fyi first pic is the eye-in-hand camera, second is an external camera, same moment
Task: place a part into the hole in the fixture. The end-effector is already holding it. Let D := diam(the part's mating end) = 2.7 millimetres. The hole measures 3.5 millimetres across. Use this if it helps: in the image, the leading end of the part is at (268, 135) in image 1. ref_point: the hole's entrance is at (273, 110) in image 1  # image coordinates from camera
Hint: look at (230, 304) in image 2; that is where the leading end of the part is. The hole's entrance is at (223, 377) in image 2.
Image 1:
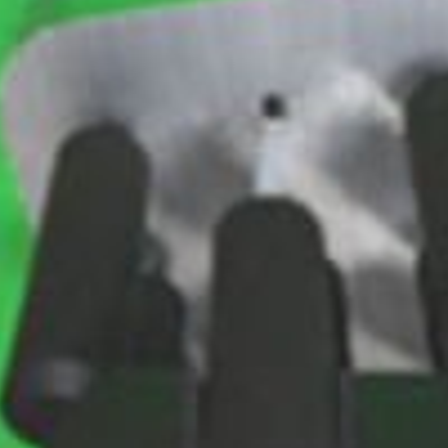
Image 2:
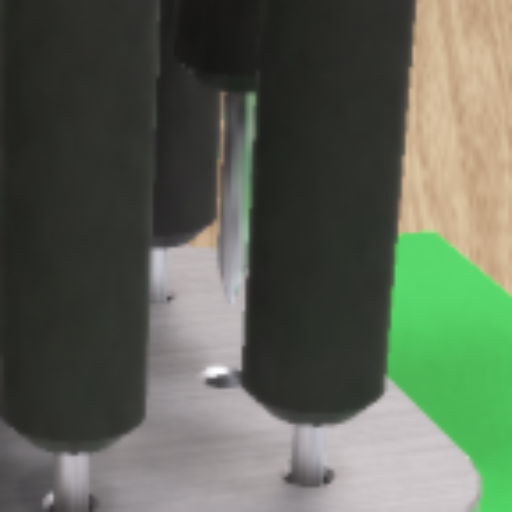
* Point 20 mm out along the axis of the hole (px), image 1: (276, 202)
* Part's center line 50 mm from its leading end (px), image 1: (268, 437)
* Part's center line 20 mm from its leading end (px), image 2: (242, 77)
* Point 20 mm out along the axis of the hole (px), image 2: (234, 157)
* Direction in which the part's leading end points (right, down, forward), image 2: [0.00, 0.89, 0.45]
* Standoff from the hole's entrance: 6.6 mm
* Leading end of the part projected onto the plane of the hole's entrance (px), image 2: (226, 374)
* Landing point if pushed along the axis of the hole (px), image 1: (268, 107)
